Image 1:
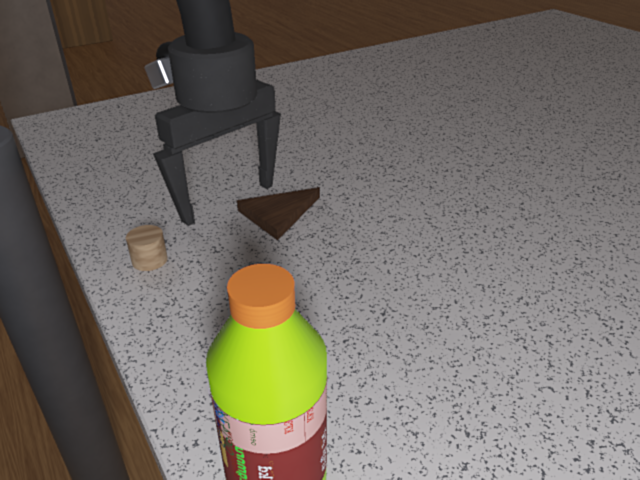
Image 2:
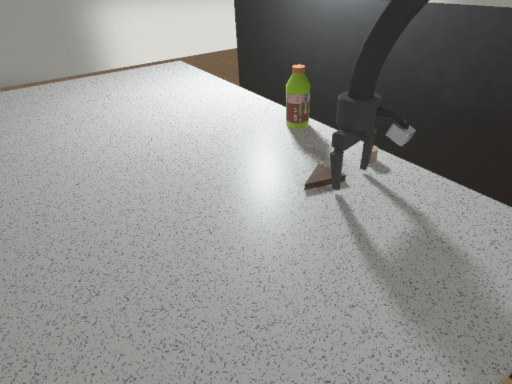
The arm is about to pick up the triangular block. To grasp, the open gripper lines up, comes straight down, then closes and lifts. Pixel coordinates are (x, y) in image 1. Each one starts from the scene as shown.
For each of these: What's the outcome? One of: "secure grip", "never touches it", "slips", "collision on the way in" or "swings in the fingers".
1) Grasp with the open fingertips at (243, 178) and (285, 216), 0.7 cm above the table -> collision on the way in
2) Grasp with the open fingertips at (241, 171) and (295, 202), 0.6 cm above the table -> collision on the way in
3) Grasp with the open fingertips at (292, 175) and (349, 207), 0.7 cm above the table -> secure grip
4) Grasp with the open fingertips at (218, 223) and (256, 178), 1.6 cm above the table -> never touches it
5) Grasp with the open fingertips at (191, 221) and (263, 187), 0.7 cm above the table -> never touches it
